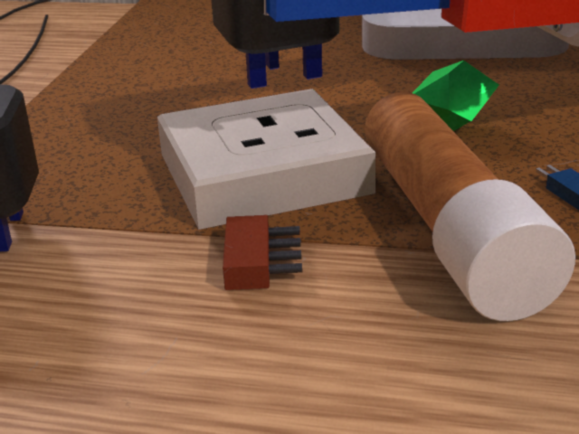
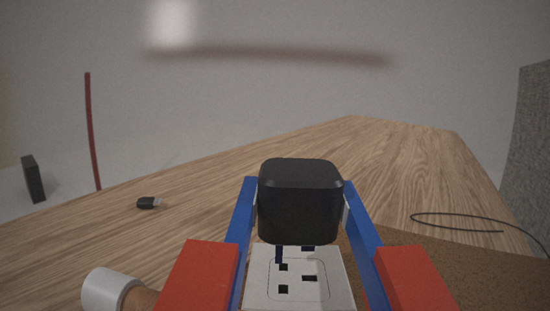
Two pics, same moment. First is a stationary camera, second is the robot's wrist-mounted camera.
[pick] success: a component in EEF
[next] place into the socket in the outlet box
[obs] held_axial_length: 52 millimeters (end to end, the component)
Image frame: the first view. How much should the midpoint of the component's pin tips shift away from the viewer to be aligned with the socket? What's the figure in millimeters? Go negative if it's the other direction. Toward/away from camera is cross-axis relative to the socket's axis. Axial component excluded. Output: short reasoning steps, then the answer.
The first view: bottom at (277, 72), socket at (272, 128)
The second view: bottom at (294, 250), socket at (298, 278)
Let g be the gap along the axis, d the offset away from the first view's camera, and s the offset to the right in the first view
s ≈ 3.1 mm
In the first view it looks 21.1 mm out along the axis: 0.91 g + 0.42 d = 21.1
In the second view it looks -3.7 mm across the axis (right is positive): 0.99 d - 0.17 s = -3.7
Solving: g = 24.7 mm, d = -3.2 mm
So: 3.2
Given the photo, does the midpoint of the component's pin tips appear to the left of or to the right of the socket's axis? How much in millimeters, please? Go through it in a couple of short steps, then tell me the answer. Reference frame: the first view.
Bottom at (277, 72), socket at (272, 128)
Gap along the axis ≈ 24.8 mm
Pushed straight in, it lands at (280, 131)
Its miss has a component of 7.7 px to the right
Scale that way ≈ 2.5 px/mm
Offset = 7.7 / 2.5 = 3.1 mm
So: Right, 3.1 mm
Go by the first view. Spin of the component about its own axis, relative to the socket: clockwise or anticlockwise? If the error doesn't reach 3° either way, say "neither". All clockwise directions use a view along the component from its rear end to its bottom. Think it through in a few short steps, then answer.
Across its bottom, its midline runs from (242, 78) to (312, 67)
Matched to the socket, that would run from (242, 78) to (312, 67)
So it's rolled about 0°
So: neither
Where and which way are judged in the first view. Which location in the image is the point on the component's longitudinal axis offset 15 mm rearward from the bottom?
(275, 35)
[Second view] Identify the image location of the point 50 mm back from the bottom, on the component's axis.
(300, 171)
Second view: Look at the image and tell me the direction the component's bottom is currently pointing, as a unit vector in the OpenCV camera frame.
[-0.02, 0.96, 0.28]
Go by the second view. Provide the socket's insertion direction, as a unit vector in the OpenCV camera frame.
[-0.04, 0.96, 0.28]
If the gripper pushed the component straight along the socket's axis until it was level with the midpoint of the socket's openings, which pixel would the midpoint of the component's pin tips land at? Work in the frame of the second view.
(291, 279)
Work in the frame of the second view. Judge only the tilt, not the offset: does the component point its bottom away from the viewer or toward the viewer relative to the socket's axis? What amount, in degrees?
0°
